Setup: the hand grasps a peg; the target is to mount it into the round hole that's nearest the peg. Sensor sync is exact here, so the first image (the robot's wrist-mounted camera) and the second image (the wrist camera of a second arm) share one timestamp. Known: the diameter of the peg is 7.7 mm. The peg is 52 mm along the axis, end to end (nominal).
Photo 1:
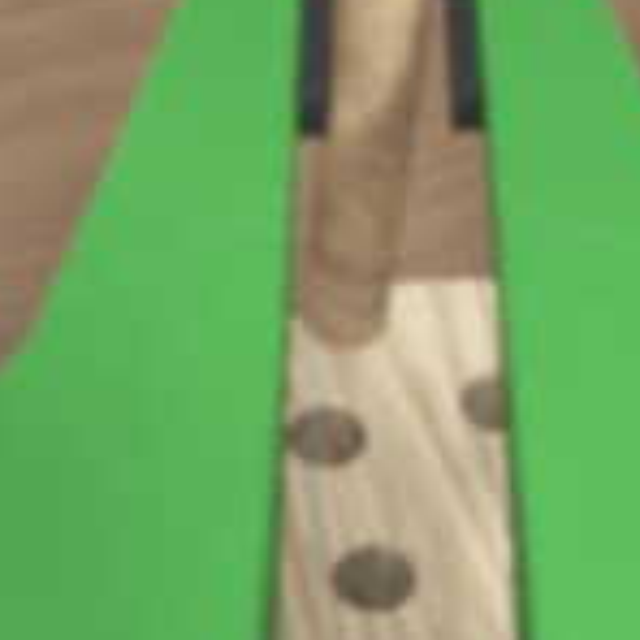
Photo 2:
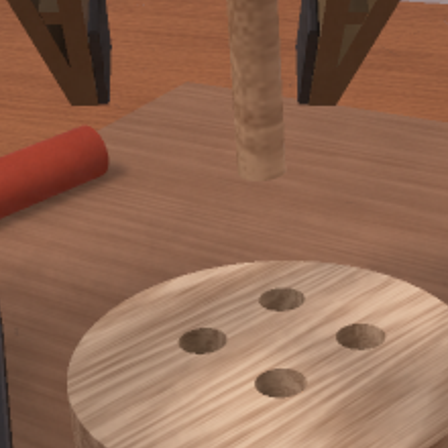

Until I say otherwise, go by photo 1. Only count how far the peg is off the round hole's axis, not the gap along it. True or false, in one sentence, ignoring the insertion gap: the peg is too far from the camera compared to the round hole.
False, it is not too far from the camera.
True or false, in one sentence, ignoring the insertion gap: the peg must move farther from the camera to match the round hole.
True, it must move farther from the camera.
